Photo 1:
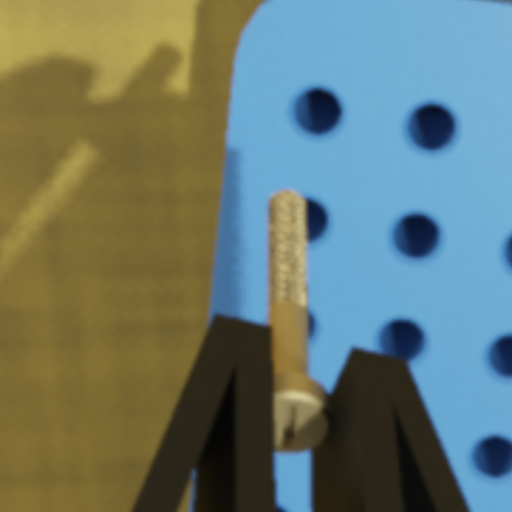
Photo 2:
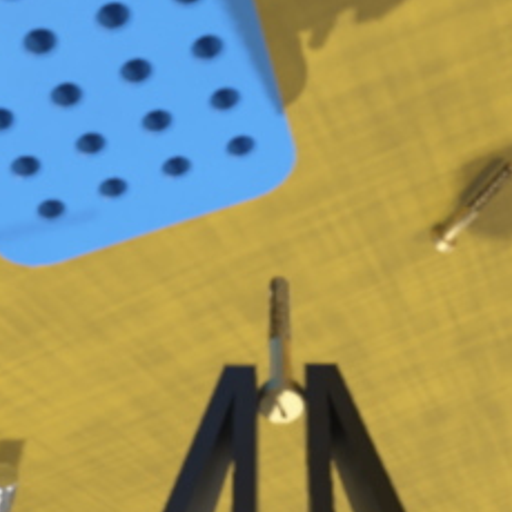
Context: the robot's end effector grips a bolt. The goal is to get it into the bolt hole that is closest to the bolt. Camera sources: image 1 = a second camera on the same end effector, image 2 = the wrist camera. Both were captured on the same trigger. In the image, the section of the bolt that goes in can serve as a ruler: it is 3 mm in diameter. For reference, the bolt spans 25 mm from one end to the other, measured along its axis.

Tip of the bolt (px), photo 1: (286, 204)
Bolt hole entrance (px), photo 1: (317, 112)
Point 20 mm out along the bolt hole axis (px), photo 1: (294, 169)
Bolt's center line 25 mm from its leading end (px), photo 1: (289, 425)
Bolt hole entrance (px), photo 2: (241, 147)
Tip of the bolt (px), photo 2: (279, 283)
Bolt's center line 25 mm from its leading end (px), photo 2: (281, 406)
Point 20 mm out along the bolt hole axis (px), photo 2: (269, 243)
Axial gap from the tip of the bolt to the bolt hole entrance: 28 mm
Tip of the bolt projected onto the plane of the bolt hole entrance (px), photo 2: (238, 145)
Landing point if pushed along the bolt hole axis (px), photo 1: (319, 120)
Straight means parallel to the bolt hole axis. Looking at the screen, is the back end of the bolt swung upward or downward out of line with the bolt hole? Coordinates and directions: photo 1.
downward
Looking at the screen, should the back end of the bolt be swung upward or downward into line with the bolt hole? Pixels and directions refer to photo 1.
upward
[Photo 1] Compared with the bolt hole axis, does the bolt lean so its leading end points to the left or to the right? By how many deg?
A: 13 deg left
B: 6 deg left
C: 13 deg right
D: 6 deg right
B
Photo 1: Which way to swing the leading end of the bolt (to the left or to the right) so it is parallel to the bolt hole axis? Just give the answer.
Right
